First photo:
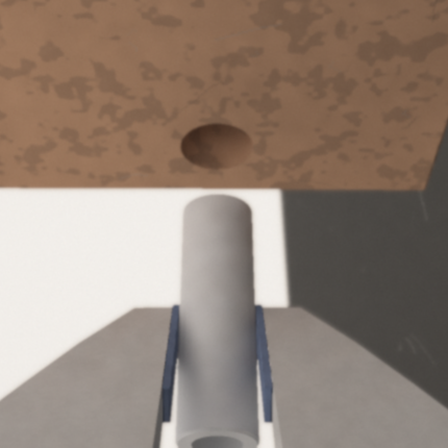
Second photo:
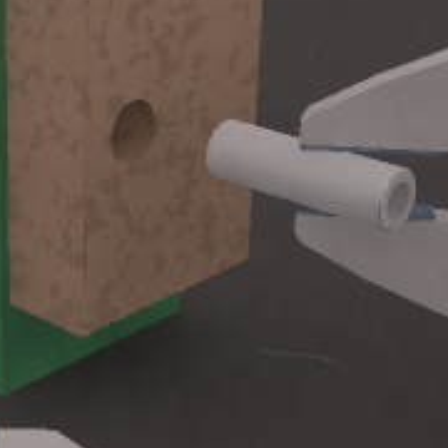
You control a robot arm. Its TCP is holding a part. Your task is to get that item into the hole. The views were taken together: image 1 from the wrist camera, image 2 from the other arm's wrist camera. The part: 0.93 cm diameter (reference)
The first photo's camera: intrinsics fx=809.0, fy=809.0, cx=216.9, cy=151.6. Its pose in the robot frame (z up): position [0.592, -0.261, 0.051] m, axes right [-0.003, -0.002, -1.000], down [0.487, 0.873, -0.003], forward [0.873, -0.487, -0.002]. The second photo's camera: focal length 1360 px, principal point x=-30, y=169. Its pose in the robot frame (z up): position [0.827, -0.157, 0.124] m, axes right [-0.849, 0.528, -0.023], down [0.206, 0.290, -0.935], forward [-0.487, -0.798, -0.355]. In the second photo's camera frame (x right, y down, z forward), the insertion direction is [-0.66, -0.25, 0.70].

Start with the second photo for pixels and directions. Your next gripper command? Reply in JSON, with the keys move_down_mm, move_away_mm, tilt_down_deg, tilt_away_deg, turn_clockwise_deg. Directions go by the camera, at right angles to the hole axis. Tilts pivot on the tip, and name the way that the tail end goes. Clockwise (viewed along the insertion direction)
{"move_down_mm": 1.8, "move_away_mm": -4.1, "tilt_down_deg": 0, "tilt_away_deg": 0, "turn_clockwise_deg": 0}
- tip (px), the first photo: x=217, y=214
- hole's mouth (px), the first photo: x=216, y=147
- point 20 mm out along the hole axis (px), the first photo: x=216, y=263
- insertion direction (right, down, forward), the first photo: [0.00, -0.78, 0.63]
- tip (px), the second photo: x=225, y=148
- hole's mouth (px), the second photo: x=133, y=132
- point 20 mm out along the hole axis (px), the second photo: x=232, y=163
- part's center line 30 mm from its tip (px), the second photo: x=395, y=200
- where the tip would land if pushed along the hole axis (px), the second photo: x=152, y=126
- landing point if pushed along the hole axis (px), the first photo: x=217, y=127
